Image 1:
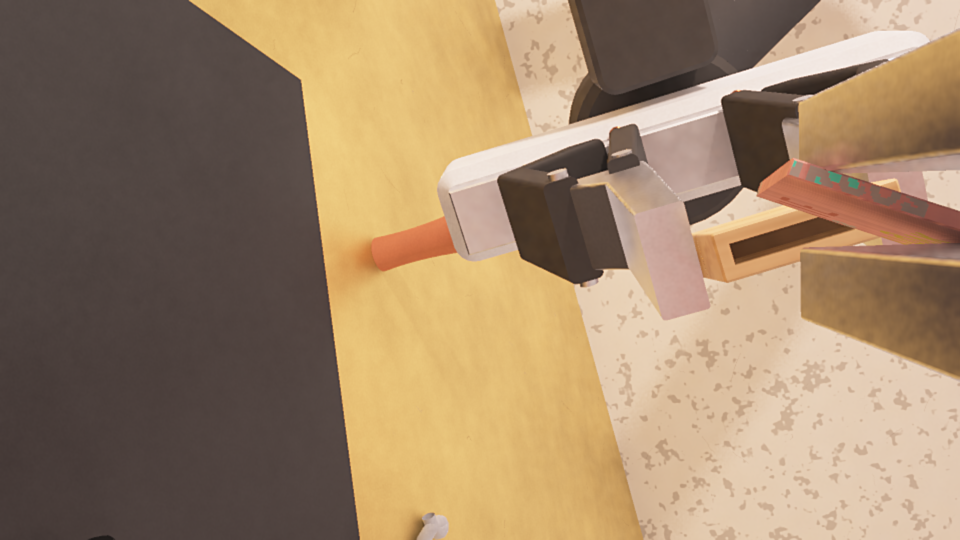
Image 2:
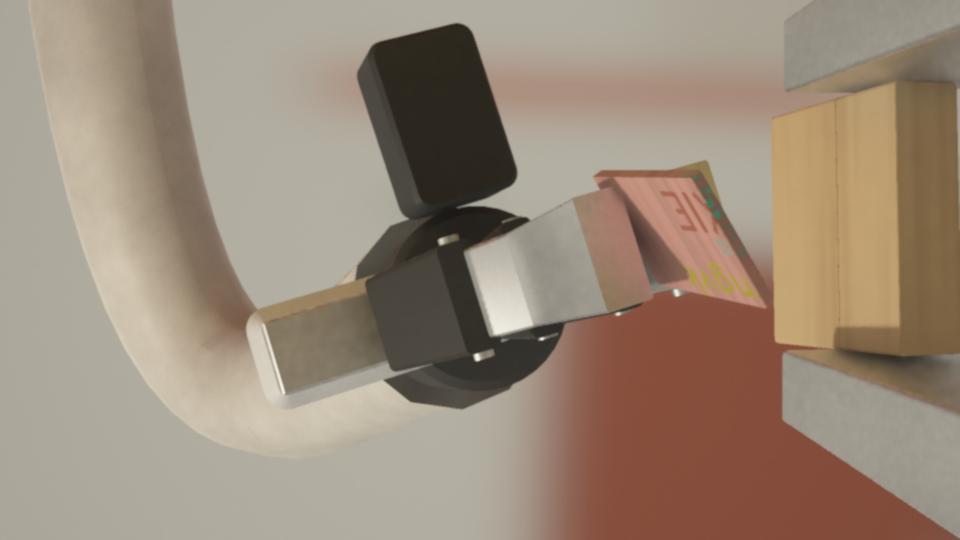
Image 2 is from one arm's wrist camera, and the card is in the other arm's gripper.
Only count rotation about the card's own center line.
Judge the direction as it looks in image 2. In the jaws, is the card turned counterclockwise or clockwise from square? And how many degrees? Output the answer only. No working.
20.5° counterclockwise
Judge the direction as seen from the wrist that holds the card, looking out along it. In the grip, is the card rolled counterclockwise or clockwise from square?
clockwise
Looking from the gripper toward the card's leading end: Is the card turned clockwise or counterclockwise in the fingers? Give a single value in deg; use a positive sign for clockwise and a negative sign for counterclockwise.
20.5
